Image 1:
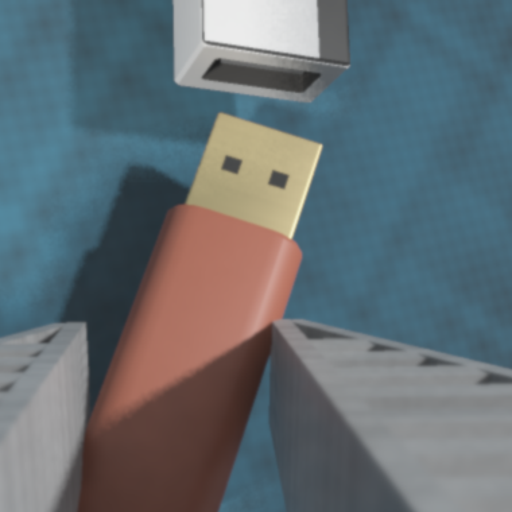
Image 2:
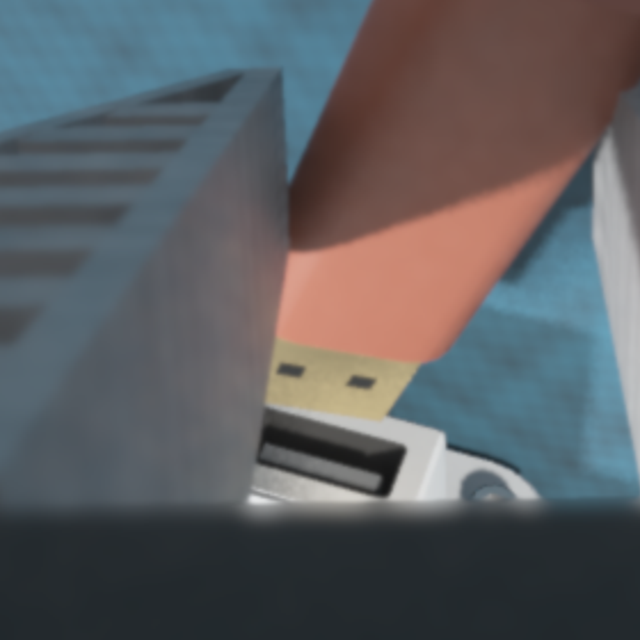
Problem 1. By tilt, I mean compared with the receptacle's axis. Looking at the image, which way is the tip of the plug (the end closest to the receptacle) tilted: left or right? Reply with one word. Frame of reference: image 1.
right
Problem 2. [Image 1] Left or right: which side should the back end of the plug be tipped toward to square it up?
Right
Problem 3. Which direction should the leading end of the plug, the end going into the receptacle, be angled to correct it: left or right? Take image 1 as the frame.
left
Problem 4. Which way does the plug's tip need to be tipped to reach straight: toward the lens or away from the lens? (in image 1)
Toward the lens, by 8°.
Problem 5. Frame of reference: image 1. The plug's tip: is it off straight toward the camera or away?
Away, by 8°.
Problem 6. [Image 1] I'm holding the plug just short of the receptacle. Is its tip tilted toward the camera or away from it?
Away from the camera.
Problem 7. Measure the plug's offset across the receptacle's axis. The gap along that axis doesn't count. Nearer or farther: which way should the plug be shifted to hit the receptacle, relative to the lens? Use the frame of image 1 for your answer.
Nearer
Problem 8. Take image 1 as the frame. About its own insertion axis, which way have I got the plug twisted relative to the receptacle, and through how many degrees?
Counterclockwise, through 18 degrees.
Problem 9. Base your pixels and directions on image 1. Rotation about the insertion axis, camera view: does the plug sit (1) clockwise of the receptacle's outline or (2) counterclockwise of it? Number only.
2
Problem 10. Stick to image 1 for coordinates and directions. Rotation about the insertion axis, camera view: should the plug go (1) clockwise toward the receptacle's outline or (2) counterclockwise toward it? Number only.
1
